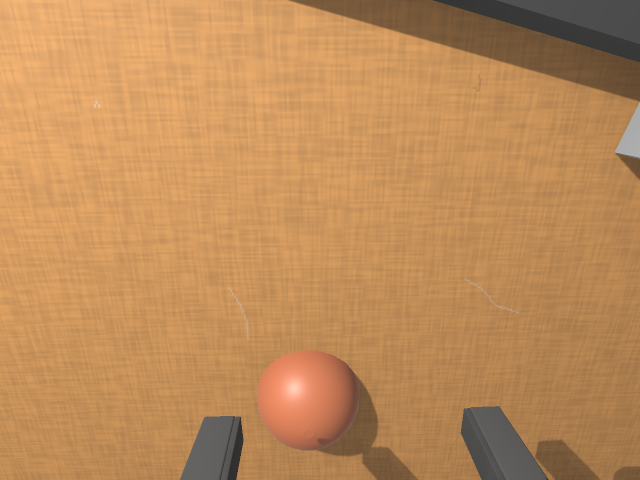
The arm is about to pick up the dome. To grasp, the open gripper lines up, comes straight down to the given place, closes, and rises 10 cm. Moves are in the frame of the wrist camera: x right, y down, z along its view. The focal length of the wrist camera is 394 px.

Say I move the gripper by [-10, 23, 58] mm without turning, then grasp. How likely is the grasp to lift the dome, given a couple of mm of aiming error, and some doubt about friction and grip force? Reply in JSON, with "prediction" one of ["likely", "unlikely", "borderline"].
{"prediction": "borderline"}

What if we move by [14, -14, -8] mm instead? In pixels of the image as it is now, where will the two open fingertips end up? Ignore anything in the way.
[289, 390] and [524, 382]

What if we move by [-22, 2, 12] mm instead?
[182, 416] and [382, 409]

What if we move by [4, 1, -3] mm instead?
[255, 436] and [480, 427]

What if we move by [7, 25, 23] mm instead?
[276, 467] and [459, 460]
